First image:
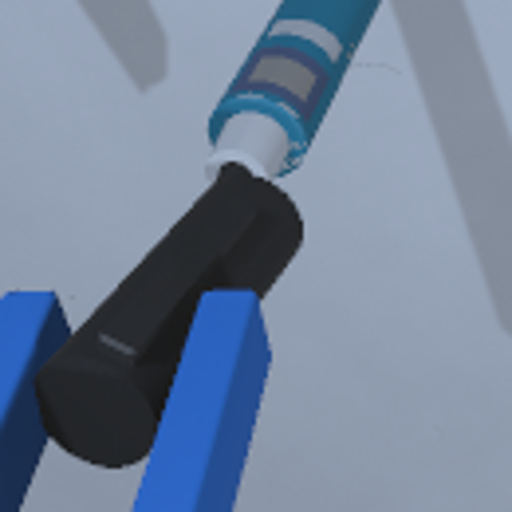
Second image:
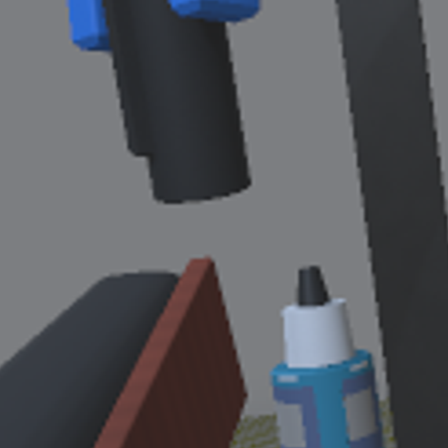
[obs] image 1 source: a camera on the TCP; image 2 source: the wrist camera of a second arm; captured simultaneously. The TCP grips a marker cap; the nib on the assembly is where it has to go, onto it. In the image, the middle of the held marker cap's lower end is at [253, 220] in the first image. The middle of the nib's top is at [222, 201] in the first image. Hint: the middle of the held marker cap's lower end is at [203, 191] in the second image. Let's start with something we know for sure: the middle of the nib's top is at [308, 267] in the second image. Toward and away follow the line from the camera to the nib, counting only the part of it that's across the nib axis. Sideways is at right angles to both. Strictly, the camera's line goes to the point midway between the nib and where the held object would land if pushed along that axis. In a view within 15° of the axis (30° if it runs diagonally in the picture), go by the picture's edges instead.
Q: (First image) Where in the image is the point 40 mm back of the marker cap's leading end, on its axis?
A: [95, 410]
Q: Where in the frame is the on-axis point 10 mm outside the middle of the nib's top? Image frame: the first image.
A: [198, 243]
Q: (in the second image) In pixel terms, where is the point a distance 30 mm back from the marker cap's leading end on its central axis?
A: [173, 14]
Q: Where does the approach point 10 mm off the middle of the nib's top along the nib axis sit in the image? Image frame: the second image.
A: [301, 210]
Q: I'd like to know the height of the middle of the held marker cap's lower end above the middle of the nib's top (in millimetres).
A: 15.2 mm
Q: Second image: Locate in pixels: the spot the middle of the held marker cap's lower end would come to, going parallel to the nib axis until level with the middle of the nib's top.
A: [215, 280]
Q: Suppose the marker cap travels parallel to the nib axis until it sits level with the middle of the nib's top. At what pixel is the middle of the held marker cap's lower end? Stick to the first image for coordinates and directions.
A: [286, 155]
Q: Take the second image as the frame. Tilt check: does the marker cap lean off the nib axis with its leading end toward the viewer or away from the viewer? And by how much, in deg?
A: away, 9°
